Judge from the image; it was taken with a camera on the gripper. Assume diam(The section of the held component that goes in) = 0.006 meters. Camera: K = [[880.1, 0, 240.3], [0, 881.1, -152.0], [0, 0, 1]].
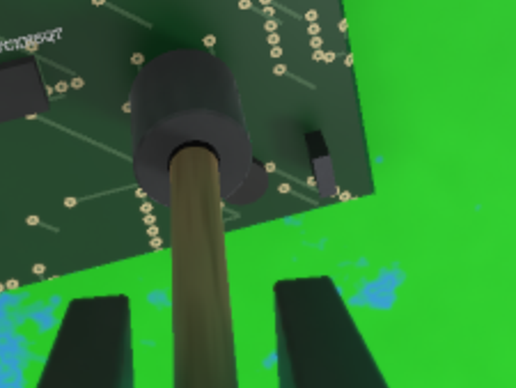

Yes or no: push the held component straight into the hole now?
No. Swing the held component's tail end 3° right, pivoting on its leading end. Then push it straight in.
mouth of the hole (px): (193, 162)
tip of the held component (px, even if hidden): (193, 163)
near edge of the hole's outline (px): (190, 140)
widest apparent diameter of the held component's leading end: 36 px
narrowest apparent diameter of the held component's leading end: 30 px
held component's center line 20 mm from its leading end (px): (200, 286)
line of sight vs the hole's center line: 39°
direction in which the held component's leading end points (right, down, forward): [-0.09, -0.31, 0.95]
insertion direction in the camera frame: [-0.15, -0.32, 0.94]
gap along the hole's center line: 0 mm
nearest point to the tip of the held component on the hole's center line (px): (193, 163)
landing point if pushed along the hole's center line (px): (193, 161)
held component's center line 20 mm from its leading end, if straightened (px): (211, 287)
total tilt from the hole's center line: 3°
